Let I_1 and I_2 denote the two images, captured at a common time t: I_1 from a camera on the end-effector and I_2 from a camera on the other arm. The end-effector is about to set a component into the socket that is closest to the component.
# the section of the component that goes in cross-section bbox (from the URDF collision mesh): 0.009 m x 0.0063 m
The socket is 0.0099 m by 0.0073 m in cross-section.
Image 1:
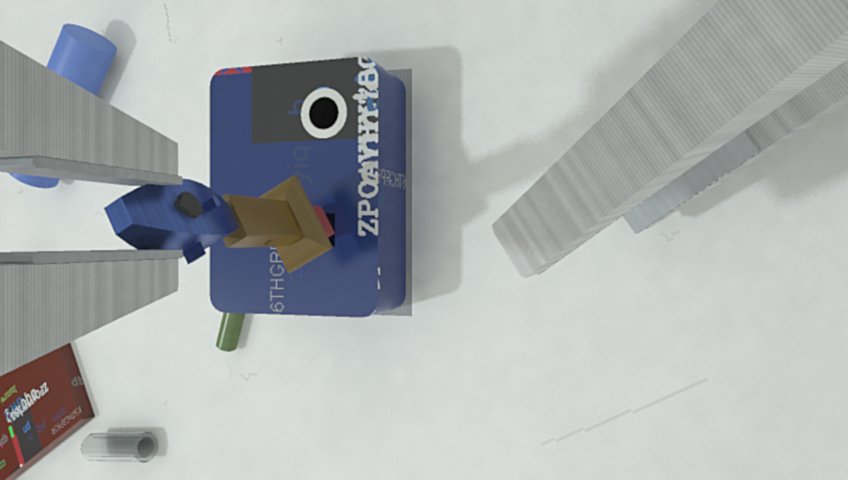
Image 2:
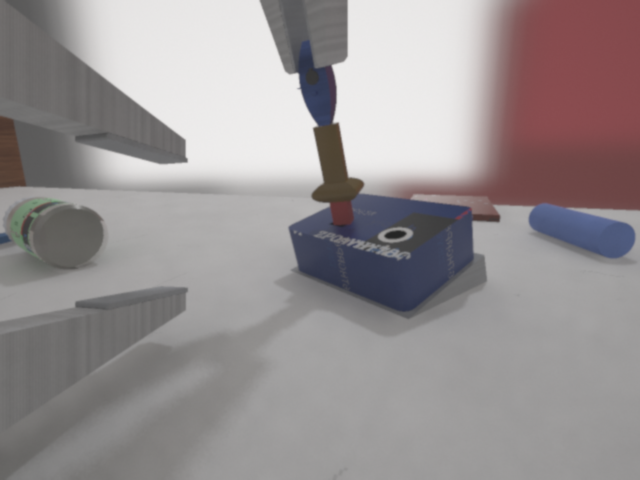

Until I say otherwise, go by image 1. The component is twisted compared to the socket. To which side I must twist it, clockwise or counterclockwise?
Clockwise
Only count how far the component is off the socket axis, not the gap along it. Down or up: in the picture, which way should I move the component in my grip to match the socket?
down
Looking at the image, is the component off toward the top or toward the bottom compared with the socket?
It's off toward the top of the image.
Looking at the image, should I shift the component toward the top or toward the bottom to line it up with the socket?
Shift it toward the bottom of the image.
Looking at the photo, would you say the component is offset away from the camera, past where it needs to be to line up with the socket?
Yes
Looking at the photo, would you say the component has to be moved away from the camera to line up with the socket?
No
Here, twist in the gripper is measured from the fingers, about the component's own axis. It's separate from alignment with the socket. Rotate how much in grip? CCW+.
-28.3°
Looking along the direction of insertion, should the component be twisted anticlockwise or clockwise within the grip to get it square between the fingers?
clockwise
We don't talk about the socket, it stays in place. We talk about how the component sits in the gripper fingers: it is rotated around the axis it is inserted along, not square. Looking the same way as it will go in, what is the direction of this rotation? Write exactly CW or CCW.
CCW
